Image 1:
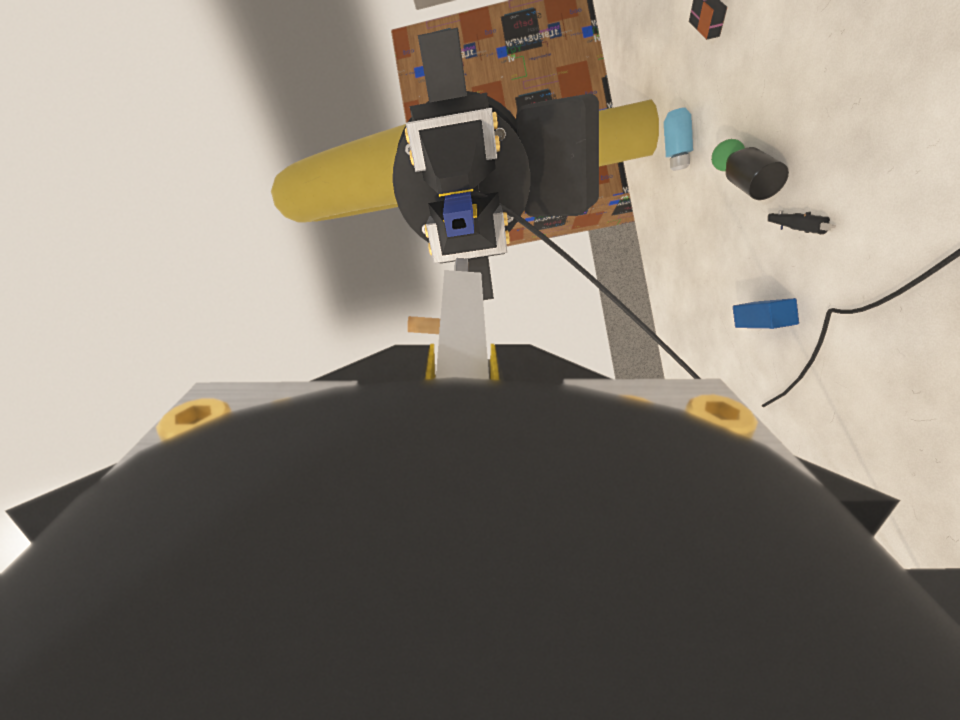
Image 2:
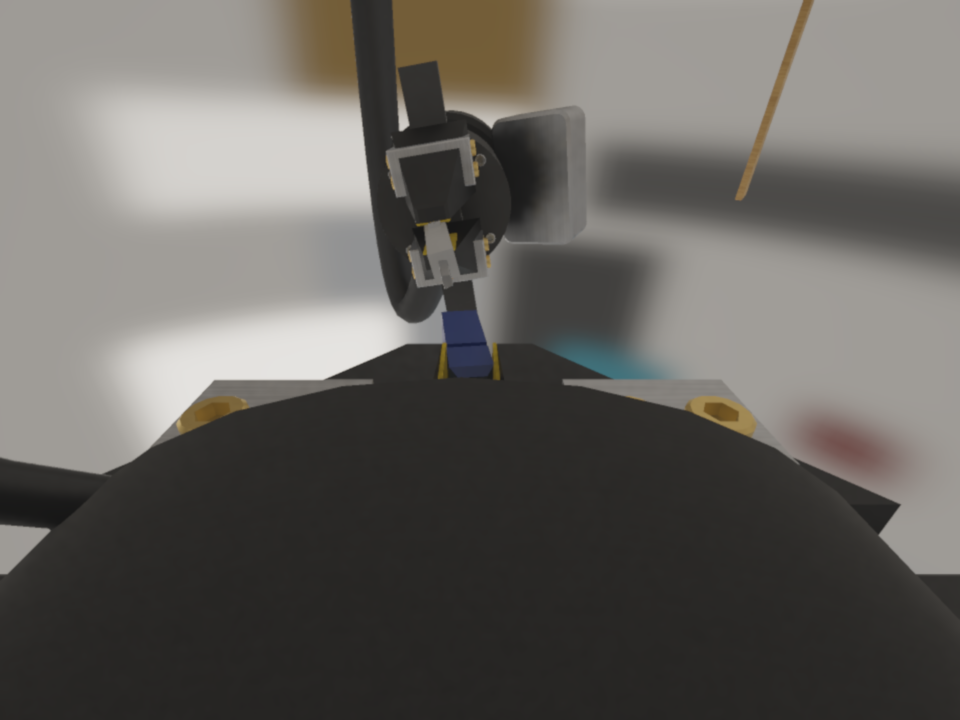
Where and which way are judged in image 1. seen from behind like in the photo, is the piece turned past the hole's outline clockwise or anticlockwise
clockwise
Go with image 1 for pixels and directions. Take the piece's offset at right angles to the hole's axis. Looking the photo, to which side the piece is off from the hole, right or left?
Right
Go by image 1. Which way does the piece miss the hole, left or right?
right
